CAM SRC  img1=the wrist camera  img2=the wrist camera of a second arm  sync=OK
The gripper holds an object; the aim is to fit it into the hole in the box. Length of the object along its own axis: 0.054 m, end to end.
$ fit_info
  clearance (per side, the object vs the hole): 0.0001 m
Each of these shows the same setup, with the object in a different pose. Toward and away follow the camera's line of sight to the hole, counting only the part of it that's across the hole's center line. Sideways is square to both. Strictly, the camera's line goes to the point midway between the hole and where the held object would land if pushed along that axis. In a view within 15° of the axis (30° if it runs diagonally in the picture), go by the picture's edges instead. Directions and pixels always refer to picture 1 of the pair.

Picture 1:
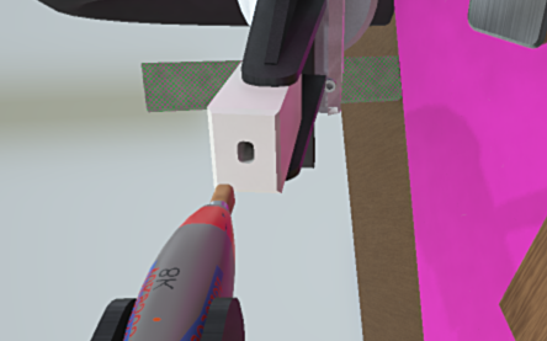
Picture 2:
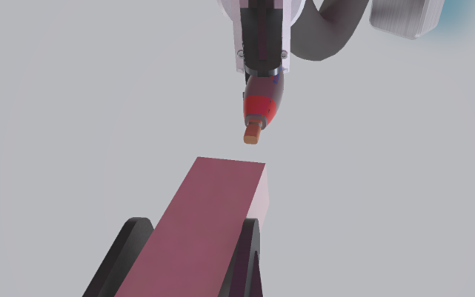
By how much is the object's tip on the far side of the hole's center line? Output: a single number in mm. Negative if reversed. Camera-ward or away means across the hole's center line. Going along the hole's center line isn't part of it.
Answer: 1.3
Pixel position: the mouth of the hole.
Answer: (245, 152)
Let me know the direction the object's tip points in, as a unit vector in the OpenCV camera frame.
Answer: [-0.01, -0.58, 0.81]

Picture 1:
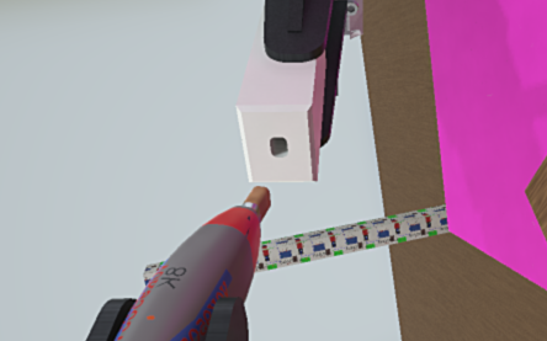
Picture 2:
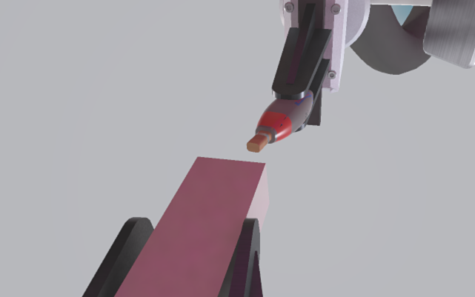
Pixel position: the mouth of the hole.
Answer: (279, 147)
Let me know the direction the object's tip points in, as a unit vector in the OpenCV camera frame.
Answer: [0.17, -0.57, 0.81]

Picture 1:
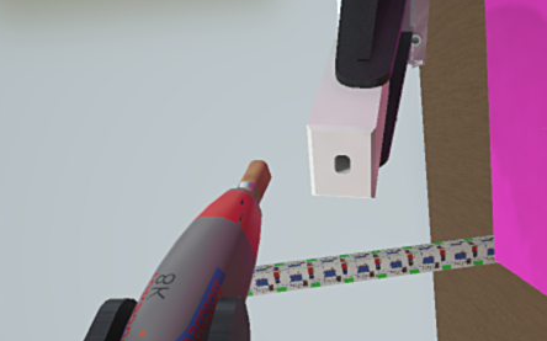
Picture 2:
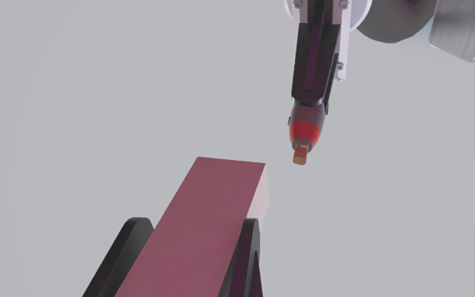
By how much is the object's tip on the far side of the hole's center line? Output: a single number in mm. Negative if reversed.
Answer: -9.7
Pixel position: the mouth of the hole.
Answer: (342, 164)
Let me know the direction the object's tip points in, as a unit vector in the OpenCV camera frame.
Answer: [0.18, -0.70, 0.69]
